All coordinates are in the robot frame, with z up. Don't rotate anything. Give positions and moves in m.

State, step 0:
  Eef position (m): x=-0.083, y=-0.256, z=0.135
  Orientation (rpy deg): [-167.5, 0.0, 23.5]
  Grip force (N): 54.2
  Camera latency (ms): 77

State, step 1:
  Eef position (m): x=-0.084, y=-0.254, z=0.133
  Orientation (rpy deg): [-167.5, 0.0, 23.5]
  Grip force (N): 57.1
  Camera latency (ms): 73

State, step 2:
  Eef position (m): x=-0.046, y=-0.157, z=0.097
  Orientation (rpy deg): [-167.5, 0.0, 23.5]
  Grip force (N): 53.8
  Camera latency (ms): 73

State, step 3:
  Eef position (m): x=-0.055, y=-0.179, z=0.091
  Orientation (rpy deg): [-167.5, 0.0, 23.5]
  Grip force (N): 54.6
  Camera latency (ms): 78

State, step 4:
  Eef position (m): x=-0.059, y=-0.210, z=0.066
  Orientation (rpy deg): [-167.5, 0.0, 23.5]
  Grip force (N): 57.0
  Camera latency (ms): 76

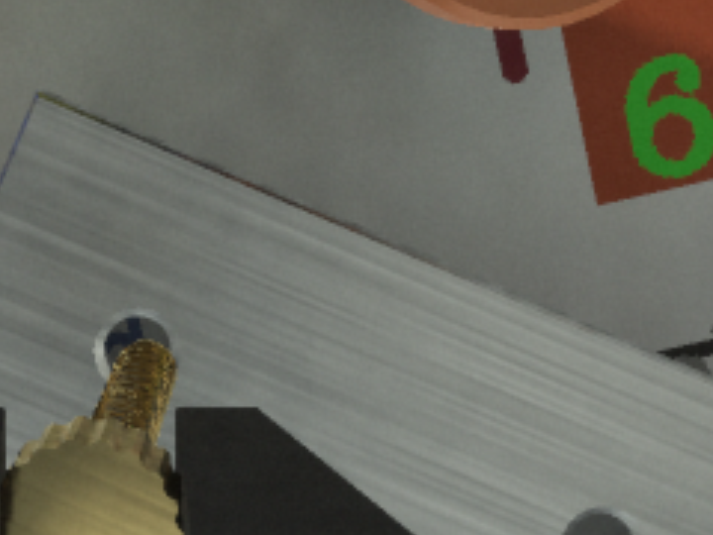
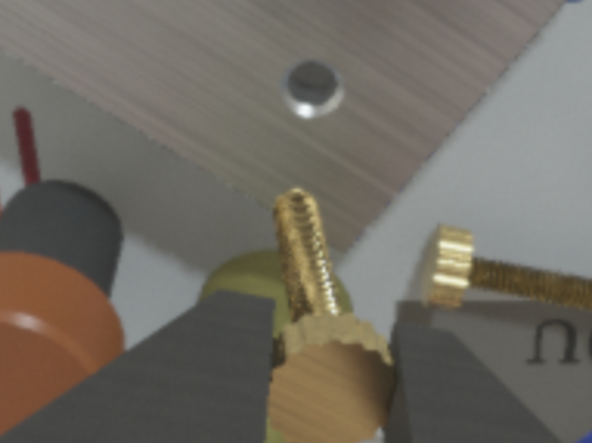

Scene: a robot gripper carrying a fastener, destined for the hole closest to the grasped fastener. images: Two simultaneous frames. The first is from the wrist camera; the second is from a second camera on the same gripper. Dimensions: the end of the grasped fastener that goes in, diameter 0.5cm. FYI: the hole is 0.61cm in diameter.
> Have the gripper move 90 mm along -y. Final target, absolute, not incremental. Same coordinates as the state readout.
x=-0.059, y=-0.300, z=0.066
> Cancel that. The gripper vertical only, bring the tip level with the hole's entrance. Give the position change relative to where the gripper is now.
x=0.000, y=0.000, z=-0.022
